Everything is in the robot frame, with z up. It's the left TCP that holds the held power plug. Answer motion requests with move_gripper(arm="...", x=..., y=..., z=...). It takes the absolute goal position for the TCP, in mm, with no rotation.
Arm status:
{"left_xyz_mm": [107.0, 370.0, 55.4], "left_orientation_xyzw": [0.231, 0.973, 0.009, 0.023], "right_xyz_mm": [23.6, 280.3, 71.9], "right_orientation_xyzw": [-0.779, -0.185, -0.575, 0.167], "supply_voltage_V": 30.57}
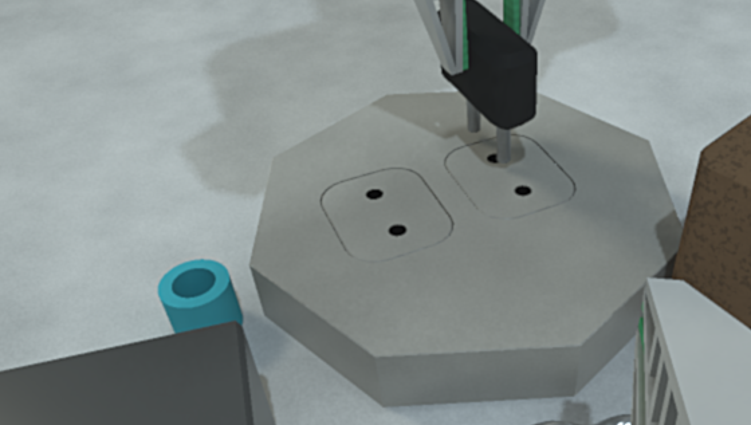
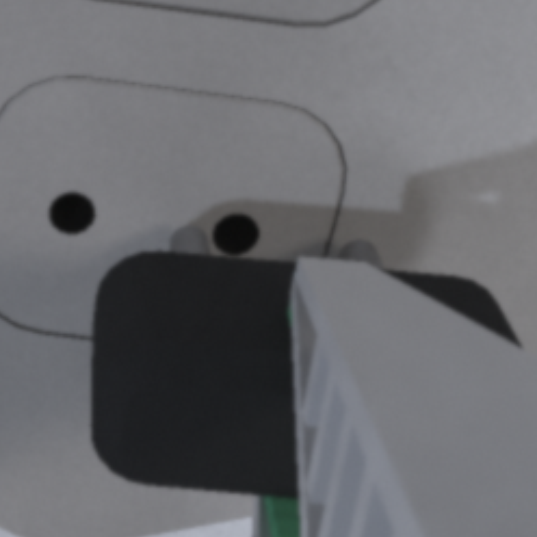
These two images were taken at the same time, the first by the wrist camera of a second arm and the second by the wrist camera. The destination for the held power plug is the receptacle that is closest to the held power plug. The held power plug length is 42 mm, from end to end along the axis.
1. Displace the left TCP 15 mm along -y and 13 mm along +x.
move_gripper(arm="left", x=120.0, y=355.0, z=55.4)
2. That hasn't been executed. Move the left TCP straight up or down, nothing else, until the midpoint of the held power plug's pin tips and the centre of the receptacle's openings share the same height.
move_gripper(arm="left", x=107.0, y=370.0, z=52.5)
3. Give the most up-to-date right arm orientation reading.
[-0.779, -0.185, -0.575, 0.167]
